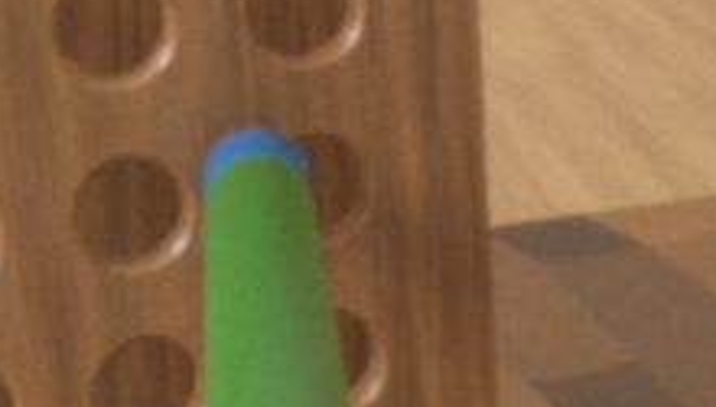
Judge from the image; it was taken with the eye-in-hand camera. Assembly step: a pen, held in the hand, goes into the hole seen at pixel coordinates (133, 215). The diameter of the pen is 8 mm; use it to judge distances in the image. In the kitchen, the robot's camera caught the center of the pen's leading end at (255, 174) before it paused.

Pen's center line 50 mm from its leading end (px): (275, 393)
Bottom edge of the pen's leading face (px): (256, 211)
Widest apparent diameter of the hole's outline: 112 px
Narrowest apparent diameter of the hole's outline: 106 px
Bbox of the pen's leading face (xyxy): [216, 137, 294, 211]
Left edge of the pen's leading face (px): (216, 176)
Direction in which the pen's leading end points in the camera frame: [-0.13, -0.29, 0.95]
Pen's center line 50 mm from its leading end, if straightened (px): (435, 388)
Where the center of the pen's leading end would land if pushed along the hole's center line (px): (250, 168)

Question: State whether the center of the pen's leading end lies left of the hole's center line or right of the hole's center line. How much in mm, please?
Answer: Right, 9.4 mm

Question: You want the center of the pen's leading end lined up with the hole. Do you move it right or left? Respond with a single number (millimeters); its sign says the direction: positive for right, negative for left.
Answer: -9.4

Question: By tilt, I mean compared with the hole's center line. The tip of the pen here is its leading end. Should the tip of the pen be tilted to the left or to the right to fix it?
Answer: The tip should be tilted to the left.

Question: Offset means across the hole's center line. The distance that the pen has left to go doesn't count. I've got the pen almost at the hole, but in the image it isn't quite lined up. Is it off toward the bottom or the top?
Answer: top

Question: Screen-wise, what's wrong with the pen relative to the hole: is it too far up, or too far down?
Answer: It's too far up on the screen.
